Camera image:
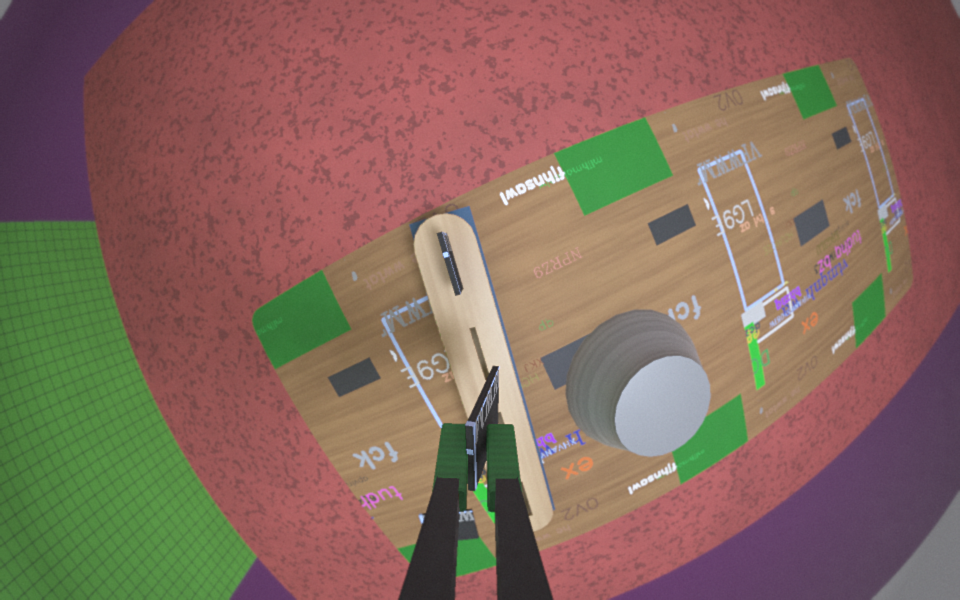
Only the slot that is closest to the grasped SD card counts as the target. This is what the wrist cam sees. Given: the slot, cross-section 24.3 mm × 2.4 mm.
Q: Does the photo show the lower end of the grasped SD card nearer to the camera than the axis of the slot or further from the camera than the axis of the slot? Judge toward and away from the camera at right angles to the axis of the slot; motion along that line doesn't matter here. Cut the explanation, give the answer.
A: further

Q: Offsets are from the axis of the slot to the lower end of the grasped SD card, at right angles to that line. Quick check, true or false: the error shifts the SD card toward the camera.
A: False

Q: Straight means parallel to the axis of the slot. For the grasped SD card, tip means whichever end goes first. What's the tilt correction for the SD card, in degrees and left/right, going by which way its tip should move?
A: 15° left

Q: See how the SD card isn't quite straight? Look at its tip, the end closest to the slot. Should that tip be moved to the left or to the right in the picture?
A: Left

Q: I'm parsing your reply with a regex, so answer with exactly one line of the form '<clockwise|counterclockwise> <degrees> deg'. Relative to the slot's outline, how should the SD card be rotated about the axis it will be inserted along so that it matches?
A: counterclockwise 17 deg

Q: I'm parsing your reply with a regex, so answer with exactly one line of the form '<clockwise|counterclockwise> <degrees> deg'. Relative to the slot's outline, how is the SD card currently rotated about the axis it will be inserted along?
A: clockwise 17 deg

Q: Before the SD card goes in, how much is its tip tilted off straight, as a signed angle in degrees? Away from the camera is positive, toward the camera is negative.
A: -10°

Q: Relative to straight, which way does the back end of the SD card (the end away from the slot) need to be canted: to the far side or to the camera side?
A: Camera side

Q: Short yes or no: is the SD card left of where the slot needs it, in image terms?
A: No

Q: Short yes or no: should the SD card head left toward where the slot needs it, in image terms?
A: Yes
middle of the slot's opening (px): (480, 354)
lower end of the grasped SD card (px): (495, 397)
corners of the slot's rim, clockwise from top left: (469, 328), (474, 326), (490, 378), (485, 380)
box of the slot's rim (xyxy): [469, 326, 490, 380]
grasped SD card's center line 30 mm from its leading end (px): (472, 456)
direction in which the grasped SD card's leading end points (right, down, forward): [0.24, -0.31, 0.92]
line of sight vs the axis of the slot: 16°
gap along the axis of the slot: 39.5 mm
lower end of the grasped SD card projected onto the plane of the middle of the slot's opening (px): (492, 361)
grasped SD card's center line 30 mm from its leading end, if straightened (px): (500, 441)
